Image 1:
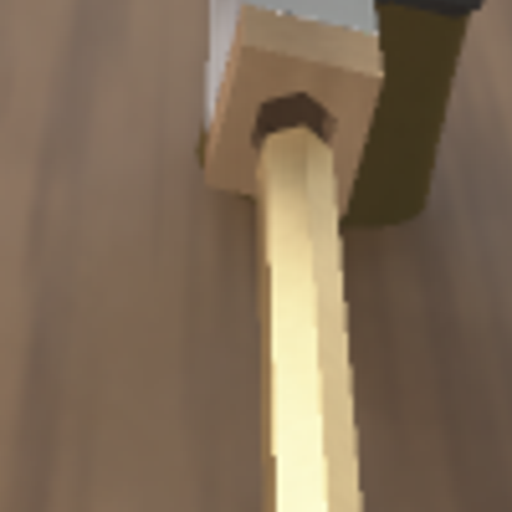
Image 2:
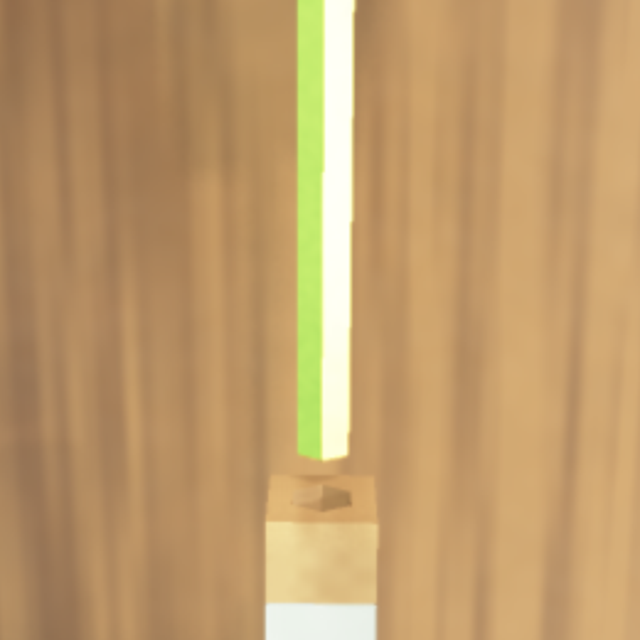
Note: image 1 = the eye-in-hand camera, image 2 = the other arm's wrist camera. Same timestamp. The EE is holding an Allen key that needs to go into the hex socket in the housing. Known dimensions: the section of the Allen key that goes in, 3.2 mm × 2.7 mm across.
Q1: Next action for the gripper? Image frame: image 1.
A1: It's lined up and straight, so slide it straight in.
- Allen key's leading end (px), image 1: x=294, y=158
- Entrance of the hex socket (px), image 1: x=293, y=131
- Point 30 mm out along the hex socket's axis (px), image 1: x=310, y=510
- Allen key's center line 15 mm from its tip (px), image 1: x=302, y=329
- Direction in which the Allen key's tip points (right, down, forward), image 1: [0.02, -0.28, 0.96]
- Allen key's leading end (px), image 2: x=322, y=452
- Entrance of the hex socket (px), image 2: x=321, y=498
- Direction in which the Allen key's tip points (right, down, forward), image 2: [0.00, 0.97, 0.26]
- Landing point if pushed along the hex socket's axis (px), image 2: x=322, y=498
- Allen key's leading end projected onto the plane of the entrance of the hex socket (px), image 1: x=293, y=131
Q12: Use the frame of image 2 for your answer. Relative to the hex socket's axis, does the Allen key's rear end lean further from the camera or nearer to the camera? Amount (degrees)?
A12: 0°
